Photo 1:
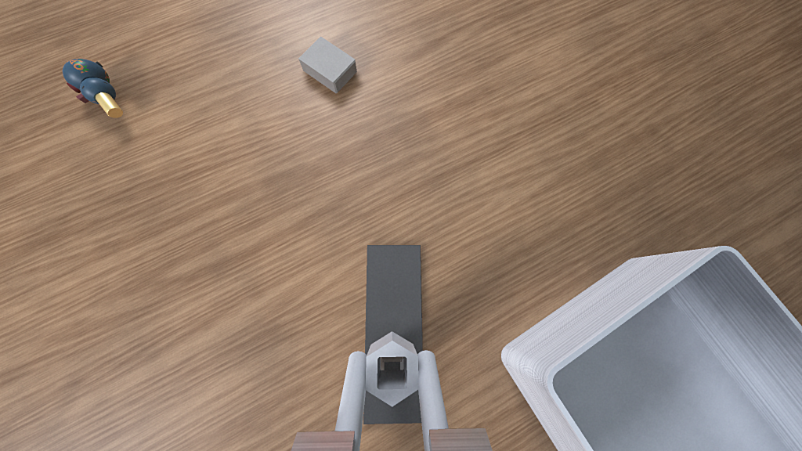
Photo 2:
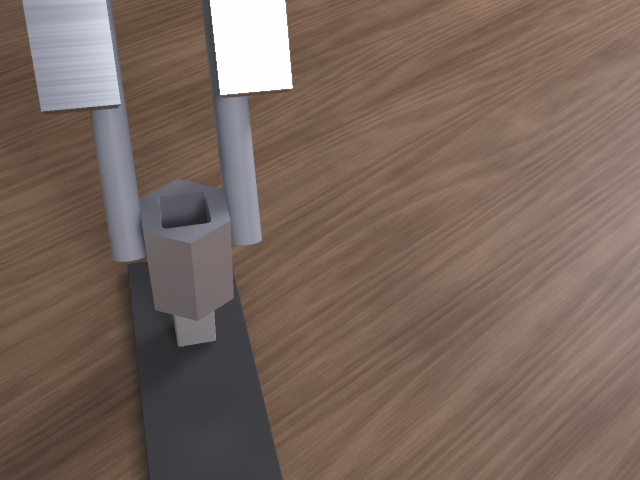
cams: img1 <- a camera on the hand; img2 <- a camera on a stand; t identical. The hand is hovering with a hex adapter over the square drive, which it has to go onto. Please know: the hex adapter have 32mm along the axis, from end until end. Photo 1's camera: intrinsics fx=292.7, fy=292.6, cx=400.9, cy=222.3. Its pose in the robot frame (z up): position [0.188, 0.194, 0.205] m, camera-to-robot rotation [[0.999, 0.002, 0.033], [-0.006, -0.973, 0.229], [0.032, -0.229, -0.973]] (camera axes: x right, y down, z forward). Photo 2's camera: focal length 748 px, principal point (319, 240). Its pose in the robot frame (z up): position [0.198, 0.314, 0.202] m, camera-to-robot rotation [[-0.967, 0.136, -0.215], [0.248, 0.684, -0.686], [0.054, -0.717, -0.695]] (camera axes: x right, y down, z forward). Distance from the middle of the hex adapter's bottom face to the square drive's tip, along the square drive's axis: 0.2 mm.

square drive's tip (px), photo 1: (392, 370)
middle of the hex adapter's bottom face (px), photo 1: (392, 357)
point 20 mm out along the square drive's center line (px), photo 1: (392, 381)
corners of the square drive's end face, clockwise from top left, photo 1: (382, 360), (401, 359), (401, 381), (382, 381)
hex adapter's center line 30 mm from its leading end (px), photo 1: (392, 371)
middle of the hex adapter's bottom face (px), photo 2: (192, 288)
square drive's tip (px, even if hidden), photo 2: (189, 272)
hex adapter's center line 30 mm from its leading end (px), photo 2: (184, 214)
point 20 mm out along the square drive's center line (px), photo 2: (184, 225)
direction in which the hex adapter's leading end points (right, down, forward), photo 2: [-0.05, 0.72, 0.70]
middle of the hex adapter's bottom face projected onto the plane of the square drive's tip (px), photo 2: (192, 288)
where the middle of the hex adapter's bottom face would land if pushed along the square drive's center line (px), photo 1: (392, 357)
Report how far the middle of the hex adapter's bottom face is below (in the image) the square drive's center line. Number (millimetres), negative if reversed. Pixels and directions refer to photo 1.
-6.7
